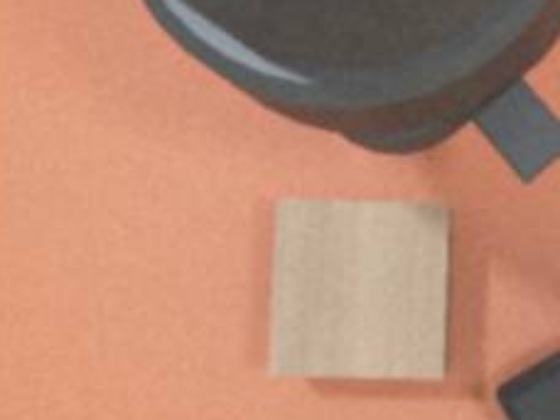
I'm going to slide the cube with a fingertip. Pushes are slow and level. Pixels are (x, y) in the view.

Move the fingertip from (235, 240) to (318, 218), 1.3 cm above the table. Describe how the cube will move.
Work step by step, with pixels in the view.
In the view, it goes mostly right.
The center of mass is at (367, 287).
The push's line passes above the center of mass.
Pushing right, above the center of mass, turns it clockwise.
Answer: It slides, and turns clockwise by about 25° (seen from above).
